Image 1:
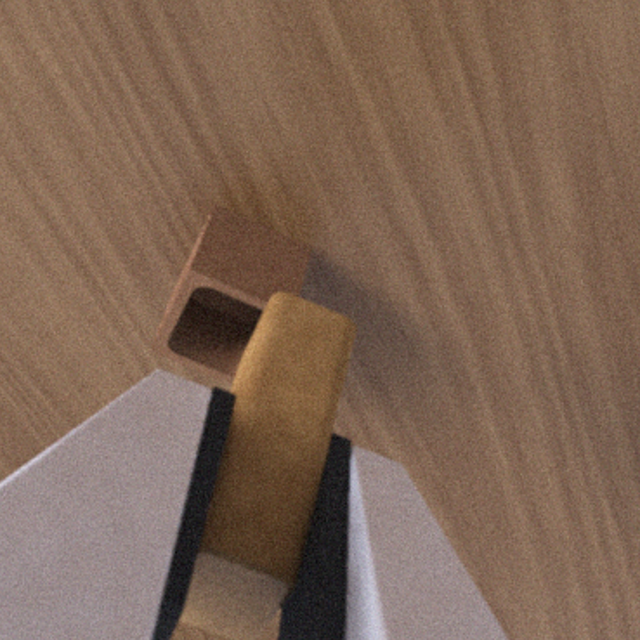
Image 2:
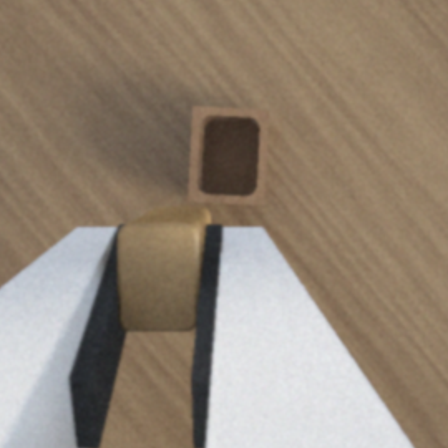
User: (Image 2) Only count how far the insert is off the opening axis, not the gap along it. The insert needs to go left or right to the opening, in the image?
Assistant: Right
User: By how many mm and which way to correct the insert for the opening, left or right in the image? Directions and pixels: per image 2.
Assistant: 7.3 mm right
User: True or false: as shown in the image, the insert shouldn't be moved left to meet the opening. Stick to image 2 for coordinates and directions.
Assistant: True
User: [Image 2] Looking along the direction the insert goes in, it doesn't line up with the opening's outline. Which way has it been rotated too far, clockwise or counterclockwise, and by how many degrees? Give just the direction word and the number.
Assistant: counterclockwise 3
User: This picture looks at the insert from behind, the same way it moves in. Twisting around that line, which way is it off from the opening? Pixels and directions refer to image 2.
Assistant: Counterclockwise.
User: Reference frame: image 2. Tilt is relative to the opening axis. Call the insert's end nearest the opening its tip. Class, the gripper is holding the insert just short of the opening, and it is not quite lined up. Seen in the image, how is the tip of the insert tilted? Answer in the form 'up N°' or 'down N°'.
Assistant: up 2°
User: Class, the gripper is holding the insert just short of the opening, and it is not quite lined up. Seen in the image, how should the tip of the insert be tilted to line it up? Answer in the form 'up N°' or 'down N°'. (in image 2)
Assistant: down 2°
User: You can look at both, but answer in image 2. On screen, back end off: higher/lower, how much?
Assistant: Lower, 2°
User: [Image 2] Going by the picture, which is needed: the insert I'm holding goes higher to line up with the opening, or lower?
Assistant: higher
